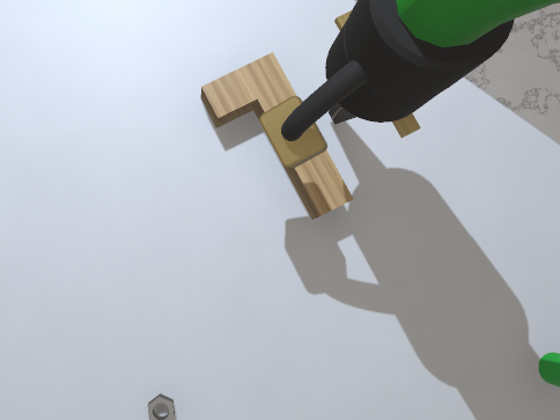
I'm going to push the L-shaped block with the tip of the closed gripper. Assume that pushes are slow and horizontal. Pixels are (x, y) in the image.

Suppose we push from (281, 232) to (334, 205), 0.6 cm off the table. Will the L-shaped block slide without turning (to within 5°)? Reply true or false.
false
